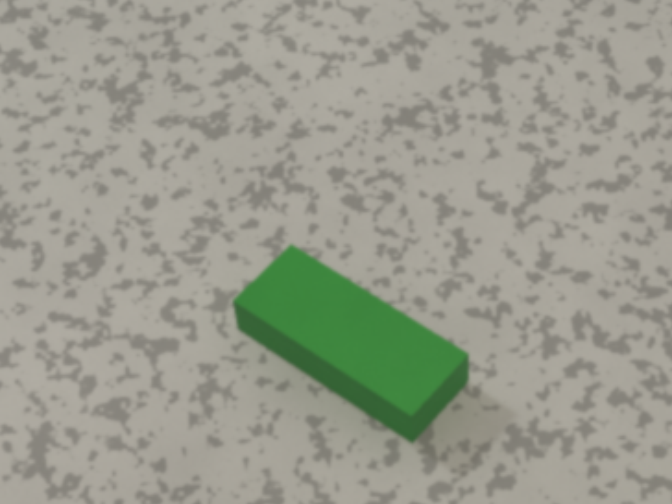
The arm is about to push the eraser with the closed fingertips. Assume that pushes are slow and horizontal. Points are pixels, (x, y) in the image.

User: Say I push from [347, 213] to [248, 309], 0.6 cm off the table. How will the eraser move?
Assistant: It slides, and turns counterclockwise by about 40° (seen from above).
